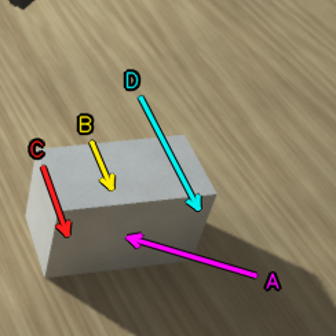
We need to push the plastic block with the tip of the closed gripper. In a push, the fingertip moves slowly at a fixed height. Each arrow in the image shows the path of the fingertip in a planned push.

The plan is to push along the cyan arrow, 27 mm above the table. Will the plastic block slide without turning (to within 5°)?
No
